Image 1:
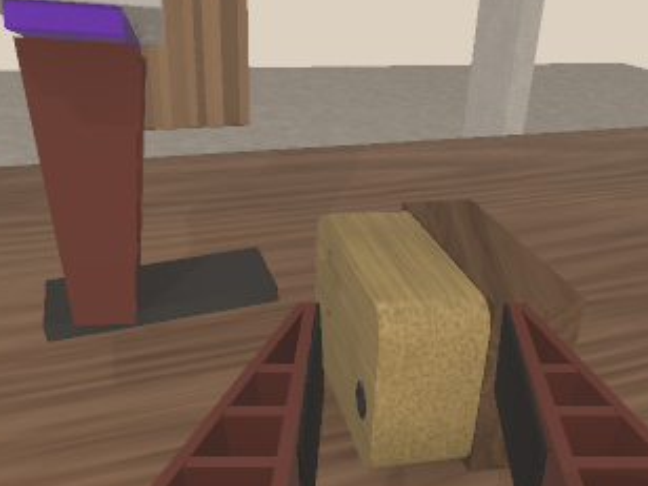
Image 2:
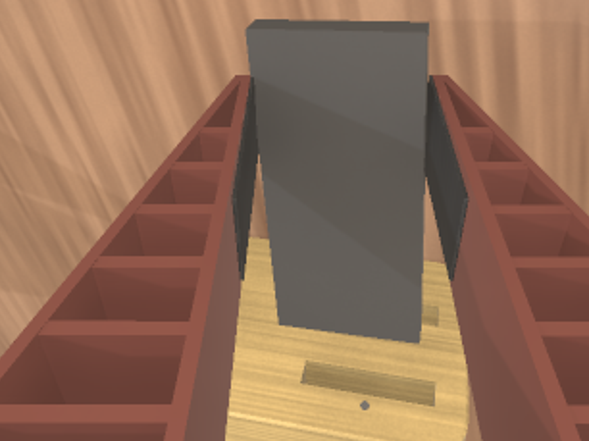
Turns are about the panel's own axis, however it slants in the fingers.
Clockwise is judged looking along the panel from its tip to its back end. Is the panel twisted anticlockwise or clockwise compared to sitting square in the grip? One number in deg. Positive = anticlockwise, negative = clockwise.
+13

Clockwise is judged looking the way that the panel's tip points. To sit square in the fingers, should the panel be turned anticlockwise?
Yes

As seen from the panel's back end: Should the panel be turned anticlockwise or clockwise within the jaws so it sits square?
Anticlockwise
